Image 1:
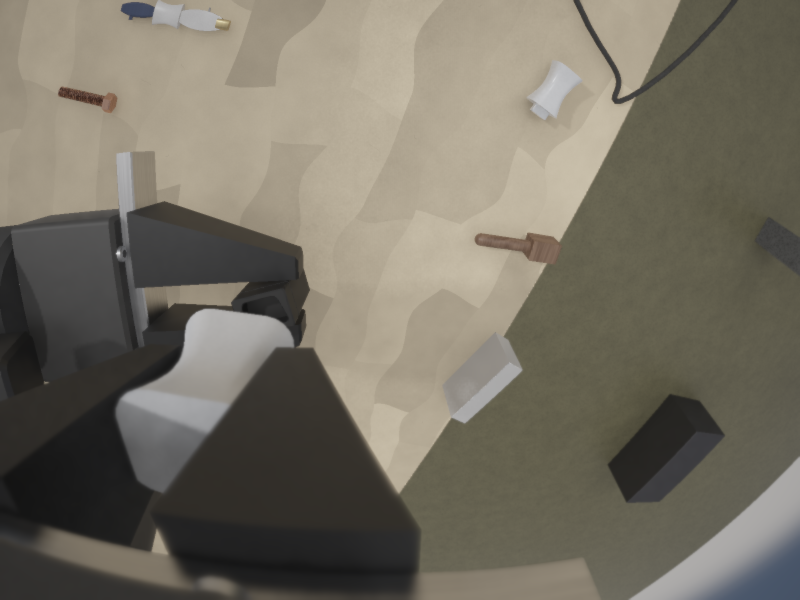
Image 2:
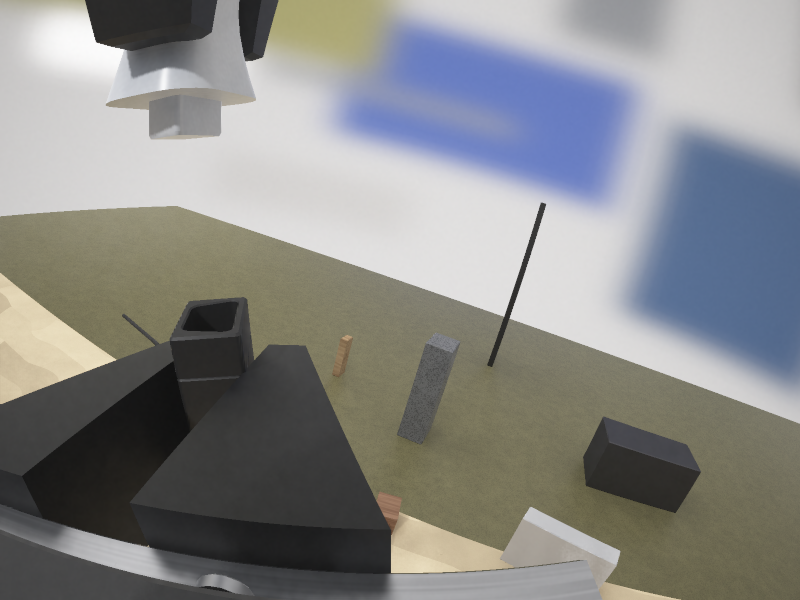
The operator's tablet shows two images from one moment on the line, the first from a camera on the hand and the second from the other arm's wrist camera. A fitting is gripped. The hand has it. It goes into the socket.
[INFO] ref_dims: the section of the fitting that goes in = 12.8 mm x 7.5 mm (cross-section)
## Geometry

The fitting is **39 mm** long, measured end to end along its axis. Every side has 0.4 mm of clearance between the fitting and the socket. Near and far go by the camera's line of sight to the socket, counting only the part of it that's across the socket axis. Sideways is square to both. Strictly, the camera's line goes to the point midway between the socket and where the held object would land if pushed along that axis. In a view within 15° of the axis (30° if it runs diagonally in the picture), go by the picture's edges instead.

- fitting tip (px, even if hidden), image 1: (243, 344)
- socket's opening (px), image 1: (262, 313)
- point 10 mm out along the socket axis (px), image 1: (253, 326)
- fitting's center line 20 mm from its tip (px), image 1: (220, 388)
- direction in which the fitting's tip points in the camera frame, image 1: [-0.10, -0.32, 0.94]
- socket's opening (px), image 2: (210, 315)
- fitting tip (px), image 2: (183, 137)
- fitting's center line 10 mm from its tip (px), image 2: (183, 75)
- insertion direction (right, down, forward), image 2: [-0.02, 0.94, 0.35]
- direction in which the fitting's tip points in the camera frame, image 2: [-0.01, 0.95, 0.30]
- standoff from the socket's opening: 28.8 mm
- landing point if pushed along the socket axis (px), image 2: (198, 308)
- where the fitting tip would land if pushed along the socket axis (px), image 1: (270, 302)
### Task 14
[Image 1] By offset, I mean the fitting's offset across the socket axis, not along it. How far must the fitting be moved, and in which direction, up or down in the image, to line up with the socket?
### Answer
3.3 mm down
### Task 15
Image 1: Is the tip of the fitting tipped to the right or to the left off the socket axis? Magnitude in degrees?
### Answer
3 degrees left
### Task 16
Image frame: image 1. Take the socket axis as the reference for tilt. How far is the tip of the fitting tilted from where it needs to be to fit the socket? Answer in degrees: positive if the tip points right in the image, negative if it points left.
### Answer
-3°
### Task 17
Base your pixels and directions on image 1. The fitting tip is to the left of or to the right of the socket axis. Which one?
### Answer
right
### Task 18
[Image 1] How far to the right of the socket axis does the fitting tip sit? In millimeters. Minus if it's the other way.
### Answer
2.8
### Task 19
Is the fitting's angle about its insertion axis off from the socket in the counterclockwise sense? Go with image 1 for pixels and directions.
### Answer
No.
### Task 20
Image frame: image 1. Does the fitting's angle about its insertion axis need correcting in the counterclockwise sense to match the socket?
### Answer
Yes.
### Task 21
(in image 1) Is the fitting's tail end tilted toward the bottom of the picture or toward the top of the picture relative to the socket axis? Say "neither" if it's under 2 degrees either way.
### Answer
neither
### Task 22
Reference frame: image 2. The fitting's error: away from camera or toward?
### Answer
Away from the camera.
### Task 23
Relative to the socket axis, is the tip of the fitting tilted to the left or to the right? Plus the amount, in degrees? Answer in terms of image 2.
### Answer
1 degree left
